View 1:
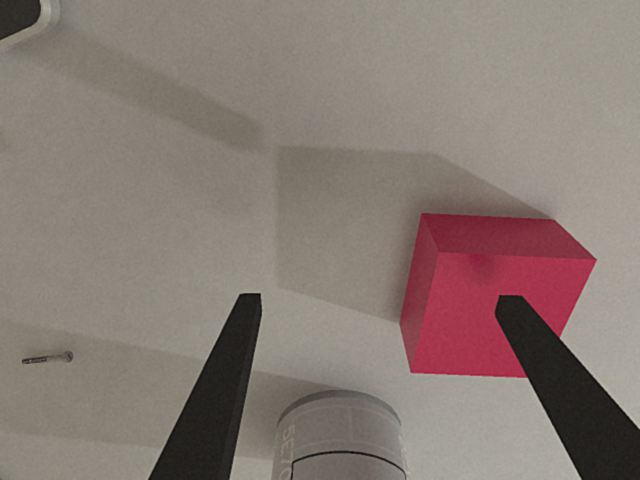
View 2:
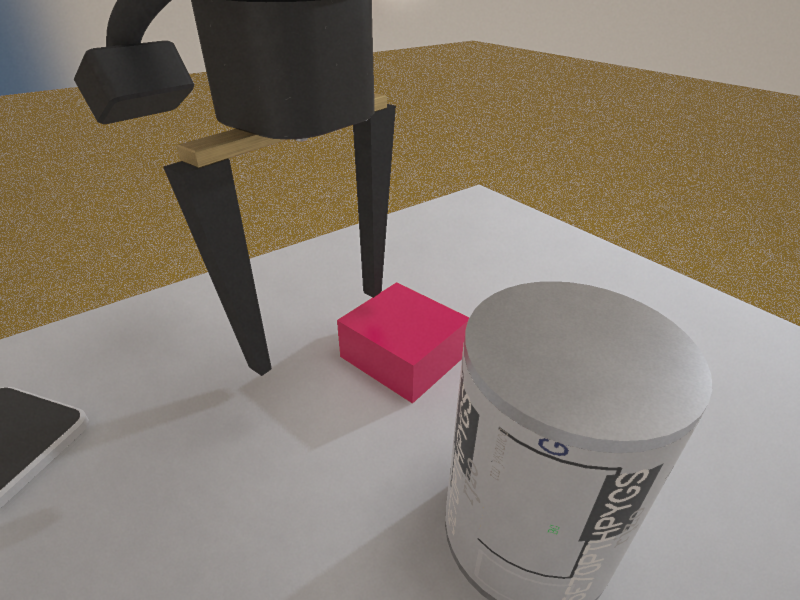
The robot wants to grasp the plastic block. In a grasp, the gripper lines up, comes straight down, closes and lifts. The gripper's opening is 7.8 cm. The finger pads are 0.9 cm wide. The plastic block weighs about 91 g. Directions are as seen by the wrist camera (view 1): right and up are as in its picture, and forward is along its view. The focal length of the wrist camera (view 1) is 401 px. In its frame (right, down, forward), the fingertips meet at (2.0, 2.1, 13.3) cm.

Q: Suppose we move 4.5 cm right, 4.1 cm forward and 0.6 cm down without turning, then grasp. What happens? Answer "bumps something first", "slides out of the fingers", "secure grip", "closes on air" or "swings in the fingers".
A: secure grip

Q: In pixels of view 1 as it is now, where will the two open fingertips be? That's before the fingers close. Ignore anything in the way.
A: (379, 302) and (559, 303)

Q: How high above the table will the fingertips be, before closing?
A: 1.1 cm

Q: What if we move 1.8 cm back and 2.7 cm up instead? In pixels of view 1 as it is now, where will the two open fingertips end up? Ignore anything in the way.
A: (253, 218) and (526, 220)
